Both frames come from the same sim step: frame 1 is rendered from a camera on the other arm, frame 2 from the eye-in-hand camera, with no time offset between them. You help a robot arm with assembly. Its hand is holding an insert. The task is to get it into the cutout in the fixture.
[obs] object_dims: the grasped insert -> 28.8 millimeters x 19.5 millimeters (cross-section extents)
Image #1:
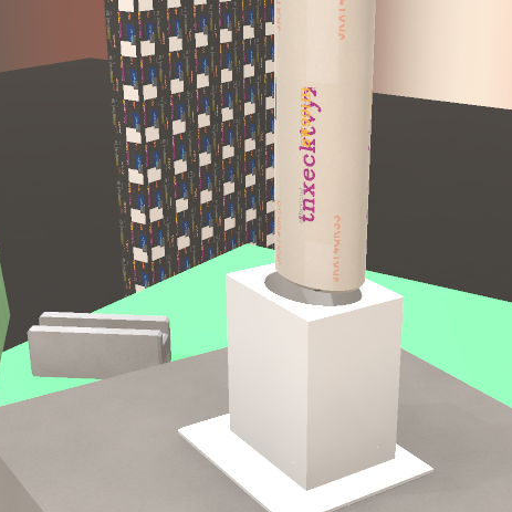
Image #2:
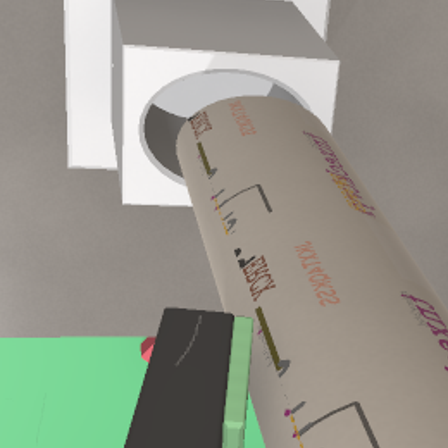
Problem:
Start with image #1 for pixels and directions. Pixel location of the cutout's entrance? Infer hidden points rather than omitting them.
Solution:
[312, 284]

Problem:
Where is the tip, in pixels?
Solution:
[319, 275]

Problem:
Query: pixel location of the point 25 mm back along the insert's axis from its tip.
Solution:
[320, 180]

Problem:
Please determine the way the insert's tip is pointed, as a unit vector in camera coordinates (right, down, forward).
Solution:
[-0.02, 0.91, 0.41]

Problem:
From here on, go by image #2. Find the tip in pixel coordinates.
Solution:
[254, 146]

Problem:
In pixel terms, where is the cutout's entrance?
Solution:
[230, 134]

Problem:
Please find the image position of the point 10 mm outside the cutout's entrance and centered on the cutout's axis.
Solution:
[238, 153]

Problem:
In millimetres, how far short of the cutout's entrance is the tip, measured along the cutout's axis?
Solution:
3.7 mm

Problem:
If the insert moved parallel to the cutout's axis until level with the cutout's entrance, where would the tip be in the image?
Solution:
[251, 139]

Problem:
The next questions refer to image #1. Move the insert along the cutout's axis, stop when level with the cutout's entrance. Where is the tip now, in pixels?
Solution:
[318, 289]

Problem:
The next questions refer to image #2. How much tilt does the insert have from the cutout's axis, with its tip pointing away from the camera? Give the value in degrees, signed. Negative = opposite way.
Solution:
-1

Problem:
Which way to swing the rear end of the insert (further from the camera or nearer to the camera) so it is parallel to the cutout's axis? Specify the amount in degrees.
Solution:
Nearer, 1°

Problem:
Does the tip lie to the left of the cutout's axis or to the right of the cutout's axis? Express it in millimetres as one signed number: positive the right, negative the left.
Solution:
+3.2

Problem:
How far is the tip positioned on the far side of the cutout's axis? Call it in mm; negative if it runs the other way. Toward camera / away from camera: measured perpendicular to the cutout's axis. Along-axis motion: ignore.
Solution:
+2.5

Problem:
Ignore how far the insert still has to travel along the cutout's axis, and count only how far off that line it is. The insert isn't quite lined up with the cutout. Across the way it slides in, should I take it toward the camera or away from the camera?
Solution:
toward

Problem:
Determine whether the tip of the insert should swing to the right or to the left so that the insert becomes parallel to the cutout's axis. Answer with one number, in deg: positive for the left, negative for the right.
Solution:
0

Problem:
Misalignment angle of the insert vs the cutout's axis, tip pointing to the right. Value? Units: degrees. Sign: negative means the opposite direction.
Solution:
0
